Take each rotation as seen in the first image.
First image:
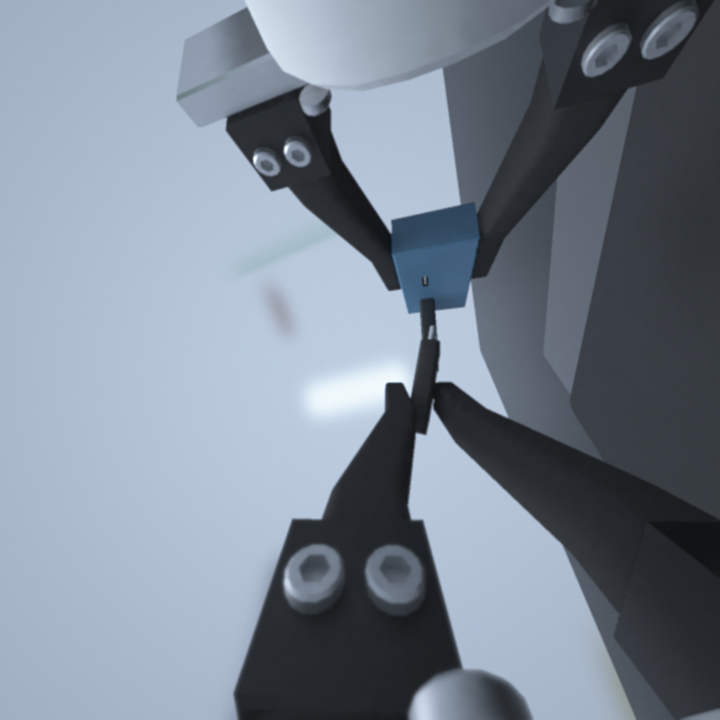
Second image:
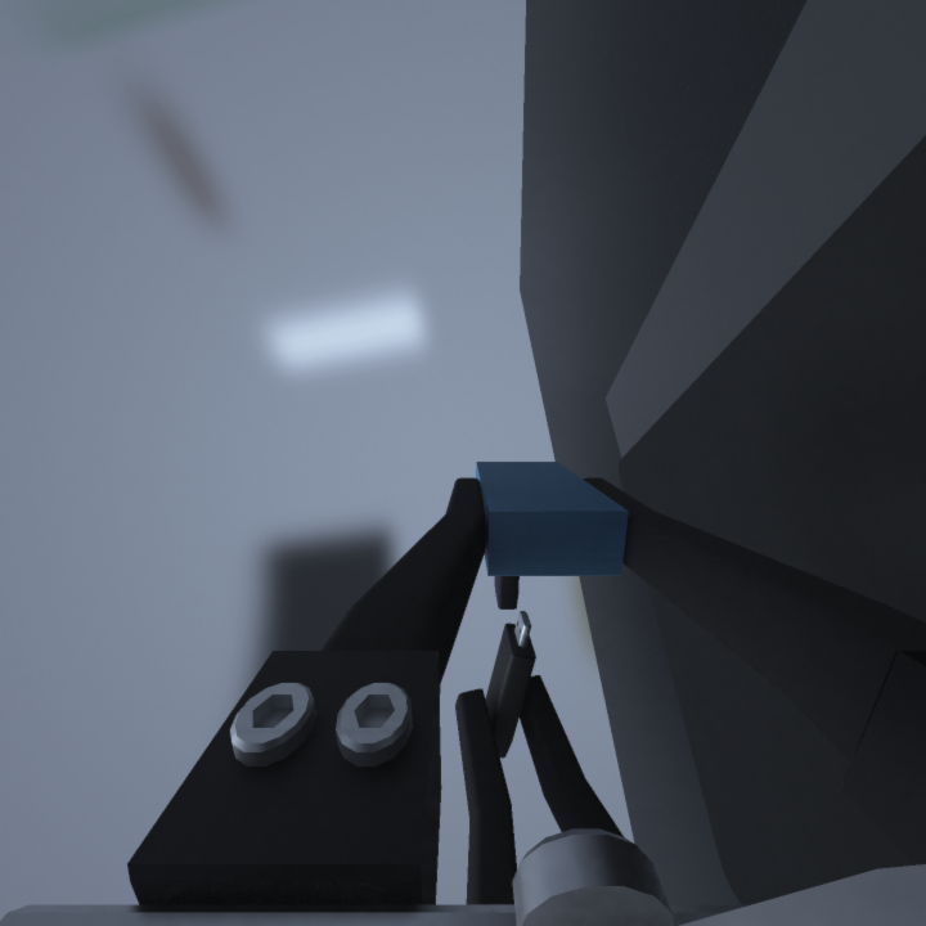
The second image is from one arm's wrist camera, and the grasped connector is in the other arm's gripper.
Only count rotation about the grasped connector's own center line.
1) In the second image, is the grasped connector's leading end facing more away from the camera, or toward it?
Toward

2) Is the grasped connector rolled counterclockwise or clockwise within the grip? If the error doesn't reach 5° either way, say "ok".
Counterclockwise

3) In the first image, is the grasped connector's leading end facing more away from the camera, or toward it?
Away
